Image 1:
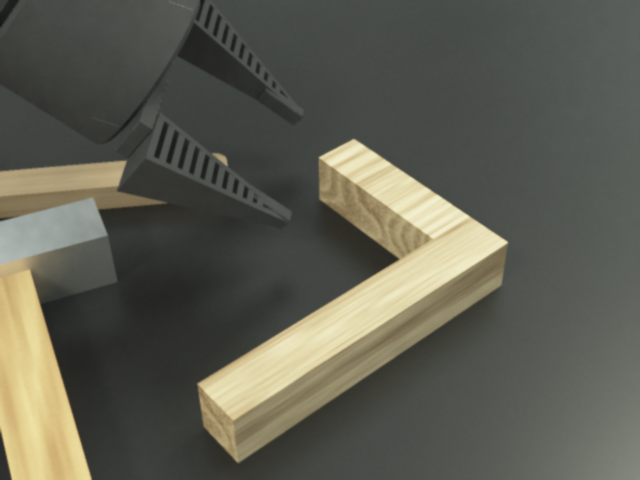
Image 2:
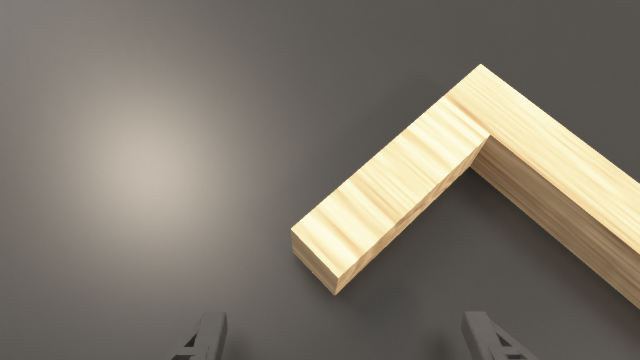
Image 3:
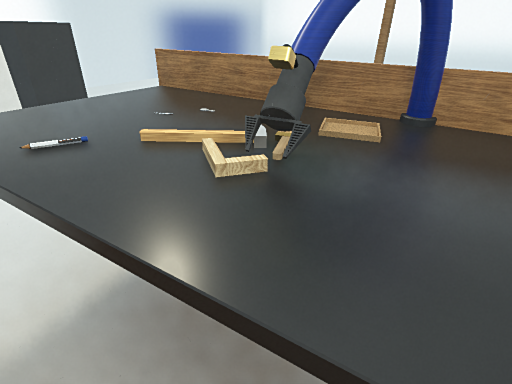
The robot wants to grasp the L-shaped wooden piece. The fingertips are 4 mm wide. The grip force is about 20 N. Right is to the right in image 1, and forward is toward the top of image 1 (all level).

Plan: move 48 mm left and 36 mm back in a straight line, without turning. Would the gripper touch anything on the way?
No.
